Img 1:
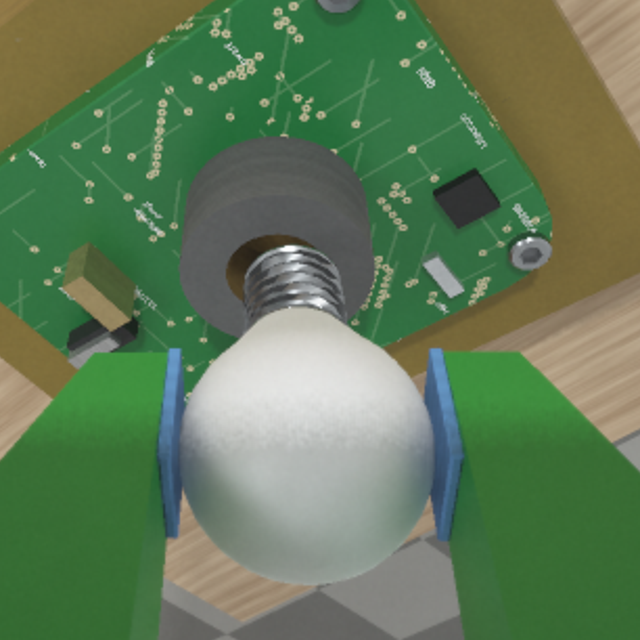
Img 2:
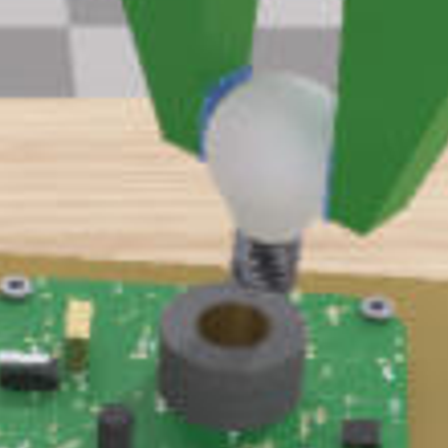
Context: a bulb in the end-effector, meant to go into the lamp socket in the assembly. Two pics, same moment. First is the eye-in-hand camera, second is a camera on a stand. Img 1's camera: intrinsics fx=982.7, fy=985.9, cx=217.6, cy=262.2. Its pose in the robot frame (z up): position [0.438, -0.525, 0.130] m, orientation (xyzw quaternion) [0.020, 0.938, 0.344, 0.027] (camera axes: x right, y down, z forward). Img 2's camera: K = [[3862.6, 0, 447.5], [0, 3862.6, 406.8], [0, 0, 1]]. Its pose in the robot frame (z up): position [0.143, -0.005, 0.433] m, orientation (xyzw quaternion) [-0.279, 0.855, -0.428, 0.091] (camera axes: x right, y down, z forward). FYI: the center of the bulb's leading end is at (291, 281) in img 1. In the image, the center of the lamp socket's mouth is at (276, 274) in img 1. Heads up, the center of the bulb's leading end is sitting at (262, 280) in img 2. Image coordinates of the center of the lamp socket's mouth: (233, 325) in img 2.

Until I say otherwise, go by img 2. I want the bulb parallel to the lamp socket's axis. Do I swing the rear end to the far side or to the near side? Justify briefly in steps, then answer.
Leading end at (262, 280)
30 mm back along its center line: (282, 133)
If it were straight, that would be at (272, 135)
The difference has a component of 3.0 px to the far side
At about 3.41 px/mm, that's 3.0 / 3.41 = 0.9 mm
Its rear end leans asin(0.9 / 30) = 2° that way, so its leading end points to the near side
Answer: near side
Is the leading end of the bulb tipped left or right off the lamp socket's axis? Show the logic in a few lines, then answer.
Leading end at (262, 280)
30 mm back along its center line: (282, 133)
If it were straight, that would be at (272, 135)
The difference has a component of 9.9 px right
At about 6.04 px/mm, that's 9.9 / 6.04 = 1.6 mm
Its rear end leans asin(1.6 / 30) = 3° that way, so its leading end points left
Answer: left
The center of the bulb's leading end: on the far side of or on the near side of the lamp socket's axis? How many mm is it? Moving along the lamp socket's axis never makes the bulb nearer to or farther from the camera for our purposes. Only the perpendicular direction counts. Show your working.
Img 2: leading end at (262, 280), lamp socket at (233, 325)
Img 1: leading end at (291, 281), lamp socket at (276, 274)
Let g be the gap along the axis, d the offset away from img 2's camera, and s the offset to the right in img 2
s ≈ 4.5 mm
In img 2 it looks 7.9 mm out along the axis: 0.8 g + 0.6 d = 7.9
In img 1 it looks 1.0 mm out along the axis: 0.66 g - 0.62 d - 0.43 s = 1.0
Solving: g = 7.5 mm, d = 3.2 mm
Answer: 3.2 mm to the far side
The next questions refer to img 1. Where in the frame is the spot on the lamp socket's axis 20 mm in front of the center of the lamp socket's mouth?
(278, 389)
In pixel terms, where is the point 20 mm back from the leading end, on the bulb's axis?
(301, 401)
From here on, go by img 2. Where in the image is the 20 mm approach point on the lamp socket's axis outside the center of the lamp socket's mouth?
(239, 230)
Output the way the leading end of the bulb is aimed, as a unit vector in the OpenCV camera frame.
[-0.14, 0.80, 0.59]
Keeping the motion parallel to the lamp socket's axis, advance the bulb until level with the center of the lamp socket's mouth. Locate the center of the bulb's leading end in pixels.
(260, 315)
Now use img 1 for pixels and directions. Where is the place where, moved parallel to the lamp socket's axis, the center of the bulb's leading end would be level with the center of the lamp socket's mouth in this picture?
(290, 242)
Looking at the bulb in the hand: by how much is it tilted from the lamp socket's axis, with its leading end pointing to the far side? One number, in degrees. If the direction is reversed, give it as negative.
3
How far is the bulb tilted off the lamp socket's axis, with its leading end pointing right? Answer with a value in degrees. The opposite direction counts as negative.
-2
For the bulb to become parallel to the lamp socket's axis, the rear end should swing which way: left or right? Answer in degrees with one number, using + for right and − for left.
-2
